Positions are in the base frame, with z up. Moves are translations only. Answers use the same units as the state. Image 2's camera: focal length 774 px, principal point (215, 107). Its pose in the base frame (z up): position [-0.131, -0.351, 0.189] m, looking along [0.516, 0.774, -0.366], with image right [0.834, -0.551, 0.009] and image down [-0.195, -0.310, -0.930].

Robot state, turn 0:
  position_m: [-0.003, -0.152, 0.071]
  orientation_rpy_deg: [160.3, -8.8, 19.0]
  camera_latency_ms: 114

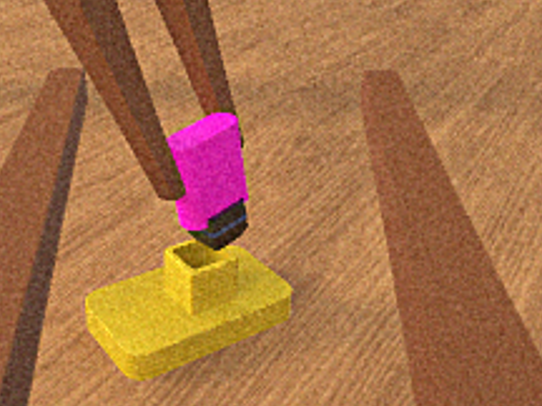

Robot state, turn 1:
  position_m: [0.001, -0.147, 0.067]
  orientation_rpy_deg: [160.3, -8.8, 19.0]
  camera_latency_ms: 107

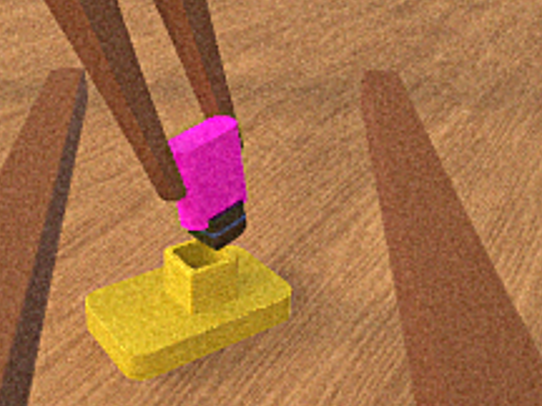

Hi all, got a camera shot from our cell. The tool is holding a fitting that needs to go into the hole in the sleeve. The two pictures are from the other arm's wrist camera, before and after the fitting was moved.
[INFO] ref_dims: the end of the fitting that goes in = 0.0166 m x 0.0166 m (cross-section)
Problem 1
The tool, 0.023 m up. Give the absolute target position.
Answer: [0.001, -0.147, 0.090]
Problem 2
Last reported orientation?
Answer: [160.3, -8.8, 19.0]
